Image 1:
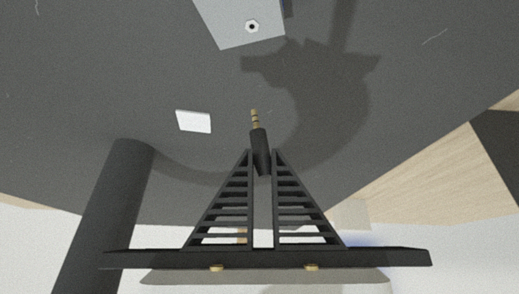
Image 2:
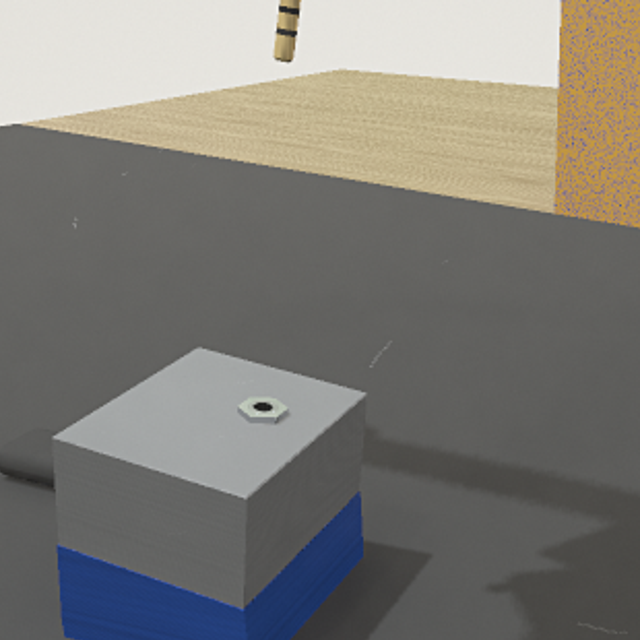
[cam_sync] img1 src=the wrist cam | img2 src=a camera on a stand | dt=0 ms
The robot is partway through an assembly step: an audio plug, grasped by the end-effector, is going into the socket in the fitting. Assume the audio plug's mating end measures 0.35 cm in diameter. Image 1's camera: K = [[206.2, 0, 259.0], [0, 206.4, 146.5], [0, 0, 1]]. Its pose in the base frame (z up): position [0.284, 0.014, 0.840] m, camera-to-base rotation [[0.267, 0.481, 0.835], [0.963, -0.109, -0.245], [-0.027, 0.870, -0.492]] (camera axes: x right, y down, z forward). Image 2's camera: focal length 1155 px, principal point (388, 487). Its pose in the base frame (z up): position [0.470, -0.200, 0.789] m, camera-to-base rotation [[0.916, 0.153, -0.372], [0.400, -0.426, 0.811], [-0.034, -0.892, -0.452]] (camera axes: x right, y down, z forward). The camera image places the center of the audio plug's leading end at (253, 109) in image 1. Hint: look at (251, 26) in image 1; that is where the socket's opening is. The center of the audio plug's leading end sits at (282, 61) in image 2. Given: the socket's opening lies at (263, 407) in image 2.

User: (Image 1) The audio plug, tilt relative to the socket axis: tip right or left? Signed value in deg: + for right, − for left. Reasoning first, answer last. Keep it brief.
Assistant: Tip at (253, 109)
30 mm back along its center line: (262, 159)
If it were straight, that would be at (253, 160)
The difference has a component of 8.5 px right
At about 1.98 px/mm, that's 8.5 / 1.98 = 4.3 mm
Its back end leans asin(4.3 / 30) = 8° that way, so its tip points left
Answer: -8
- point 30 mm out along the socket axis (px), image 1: (251, 60)
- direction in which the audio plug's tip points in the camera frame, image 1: [-0.15, -0.91, 0.38]
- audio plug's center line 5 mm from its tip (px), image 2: (286, 30)
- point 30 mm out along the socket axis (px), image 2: (268, 262)
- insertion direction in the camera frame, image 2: [-0.09, 0.86, 0.50]
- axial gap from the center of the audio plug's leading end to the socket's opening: 65.5 mm
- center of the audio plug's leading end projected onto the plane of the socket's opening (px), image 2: (268, 405)
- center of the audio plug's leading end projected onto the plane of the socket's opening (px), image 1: (253, 26)
